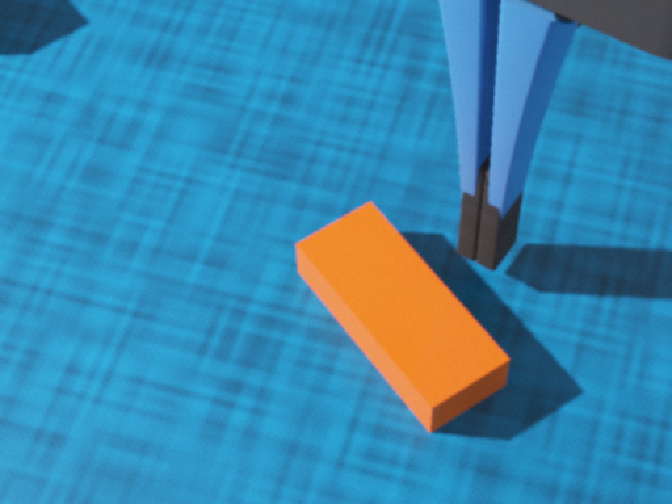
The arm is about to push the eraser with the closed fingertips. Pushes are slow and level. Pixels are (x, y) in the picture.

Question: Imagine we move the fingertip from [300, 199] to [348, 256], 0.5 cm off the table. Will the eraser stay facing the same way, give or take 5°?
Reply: Yes
